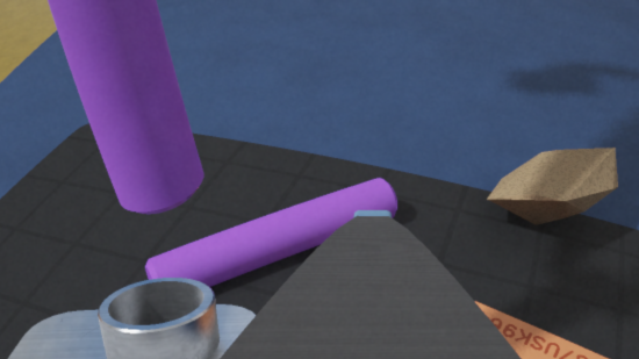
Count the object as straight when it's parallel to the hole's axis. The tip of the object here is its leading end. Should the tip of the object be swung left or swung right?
It should be swung left.
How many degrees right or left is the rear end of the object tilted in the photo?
11.3° left.
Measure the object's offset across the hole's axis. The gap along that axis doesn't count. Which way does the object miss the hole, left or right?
right
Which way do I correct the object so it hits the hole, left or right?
left
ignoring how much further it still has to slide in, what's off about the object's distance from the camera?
it's too close
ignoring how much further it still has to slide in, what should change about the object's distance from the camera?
make it farther
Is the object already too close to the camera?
Yes
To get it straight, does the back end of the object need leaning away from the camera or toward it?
Away from the camera
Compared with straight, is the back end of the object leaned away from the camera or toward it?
Toward the camera
